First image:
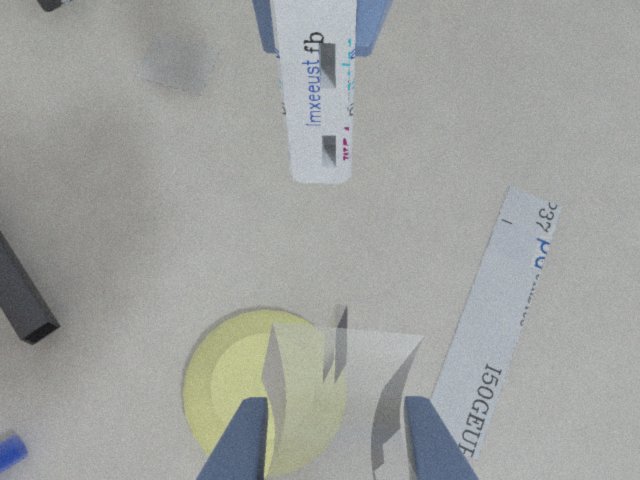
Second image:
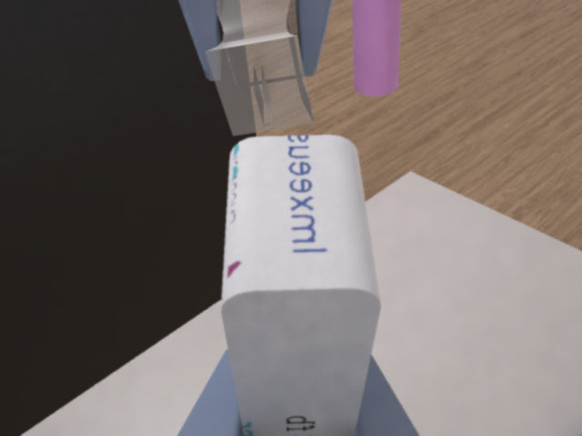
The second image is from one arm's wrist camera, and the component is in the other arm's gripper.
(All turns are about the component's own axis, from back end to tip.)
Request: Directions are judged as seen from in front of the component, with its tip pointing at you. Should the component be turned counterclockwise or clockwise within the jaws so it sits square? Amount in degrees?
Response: 10° clockwise
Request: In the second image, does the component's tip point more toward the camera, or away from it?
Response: toward
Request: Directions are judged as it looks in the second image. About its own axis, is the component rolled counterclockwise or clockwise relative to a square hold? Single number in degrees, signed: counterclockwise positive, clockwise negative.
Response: 10
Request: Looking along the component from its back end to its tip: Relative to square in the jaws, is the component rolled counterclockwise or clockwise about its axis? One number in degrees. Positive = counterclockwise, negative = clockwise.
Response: -10
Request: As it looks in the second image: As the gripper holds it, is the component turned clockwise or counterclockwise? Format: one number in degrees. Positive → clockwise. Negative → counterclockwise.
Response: -10
